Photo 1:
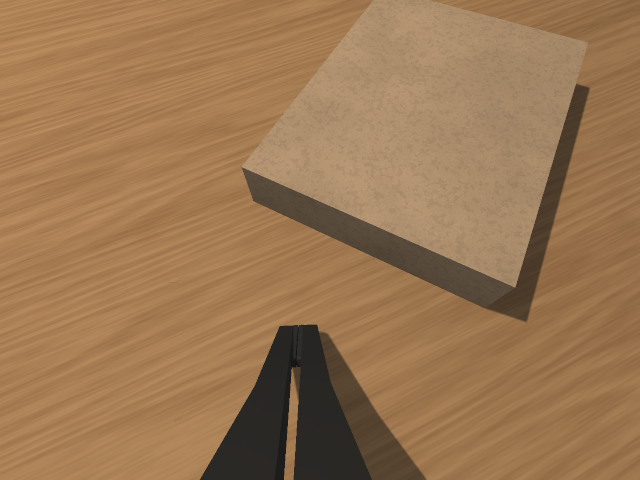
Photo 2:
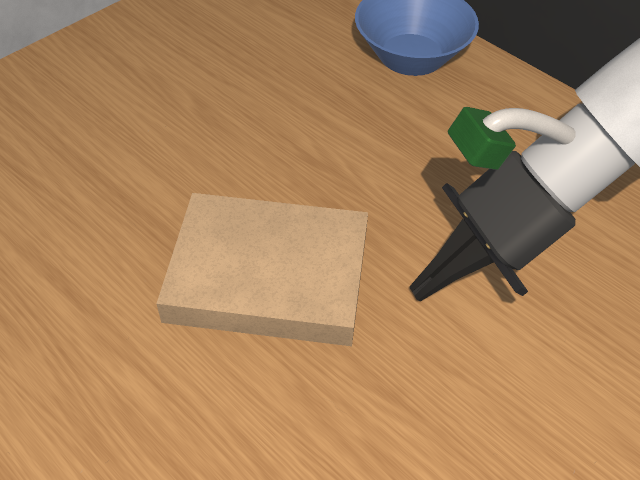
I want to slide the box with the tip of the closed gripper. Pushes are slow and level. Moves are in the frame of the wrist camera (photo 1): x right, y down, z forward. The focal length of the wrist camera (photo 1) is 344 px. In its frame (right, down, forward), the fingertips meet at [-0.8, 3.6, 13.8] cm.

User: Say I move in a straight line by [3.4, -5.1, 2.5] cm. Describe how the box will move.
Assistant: It slides along with almost no turn.

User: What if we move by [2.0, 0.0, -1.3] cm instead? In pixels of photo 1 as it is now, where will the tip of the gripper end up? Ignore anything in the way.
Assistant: [350, 337]
